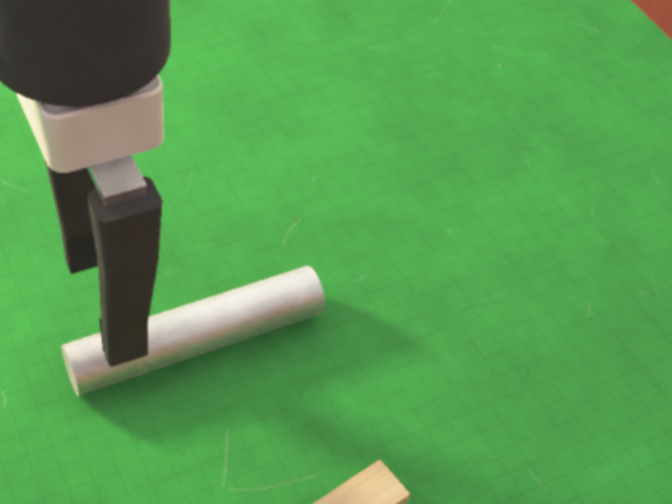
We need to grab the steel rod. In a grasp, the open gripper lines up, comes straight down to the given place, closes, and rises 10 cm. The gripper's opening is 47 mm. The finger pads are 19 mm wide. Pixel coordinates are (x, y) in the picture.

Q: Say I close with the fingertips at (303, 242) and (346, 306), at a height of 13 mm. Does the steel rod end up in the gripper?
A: No.
